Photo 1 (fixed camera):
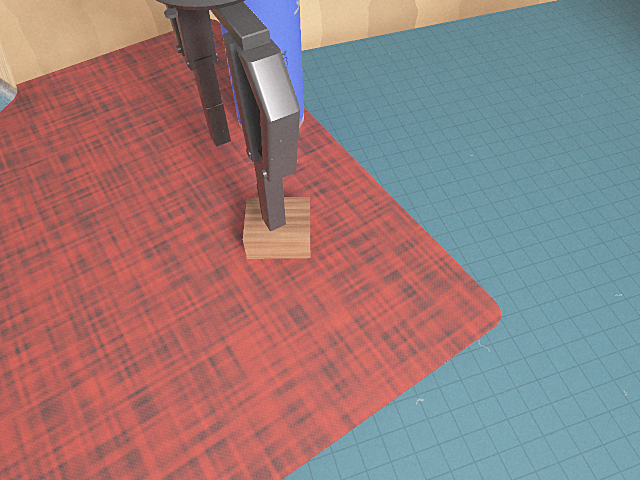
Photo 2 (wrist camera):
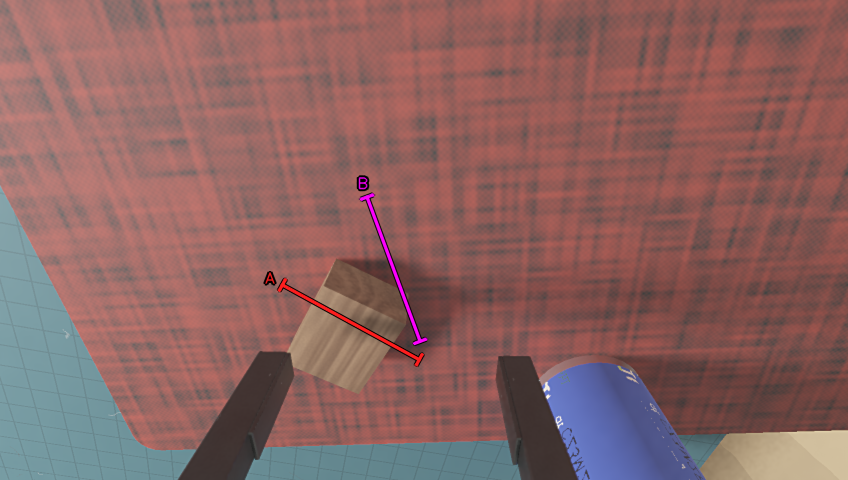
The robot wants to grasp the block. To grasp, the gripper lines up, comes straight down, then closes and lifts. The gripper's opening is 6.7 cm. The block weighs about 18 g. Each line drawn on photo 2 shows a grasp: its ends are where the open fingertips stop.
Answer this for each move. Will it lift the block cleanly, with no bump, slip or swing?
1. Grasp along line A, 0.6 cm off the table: Yes
